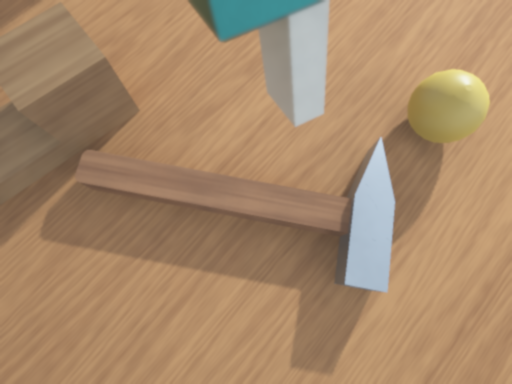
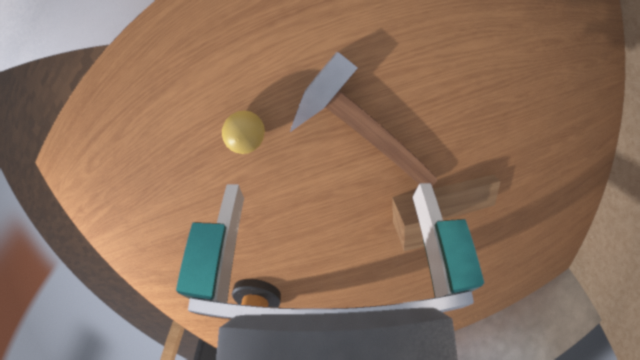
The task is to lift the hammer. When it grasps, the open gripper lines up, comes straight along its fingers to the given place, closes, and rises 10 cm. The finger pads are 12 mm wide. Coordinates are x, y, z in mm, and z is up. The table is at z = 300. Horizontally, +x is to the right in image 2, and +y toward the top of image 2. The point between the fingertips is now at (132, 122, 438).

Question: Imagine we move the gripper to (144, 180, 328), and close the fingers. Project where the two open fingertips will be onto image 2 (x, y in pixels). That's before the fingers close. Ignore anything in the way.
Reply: (286, 60) and (391, 63)

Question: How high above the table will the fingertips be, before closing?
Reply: 28 mm

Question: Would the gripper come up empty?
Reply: Yes

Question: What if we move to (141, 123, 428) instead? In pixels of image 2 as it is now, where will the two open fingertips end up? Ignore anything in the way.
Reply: (261, 181) and (424, 180)

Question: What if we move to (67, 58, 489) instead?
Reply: (154, 320) and (294, 344)

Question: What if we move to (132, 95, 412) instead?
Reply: (259, 204) and (394, 203)

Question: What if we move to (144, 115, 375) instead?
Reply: (281, 153) and (400, 153)
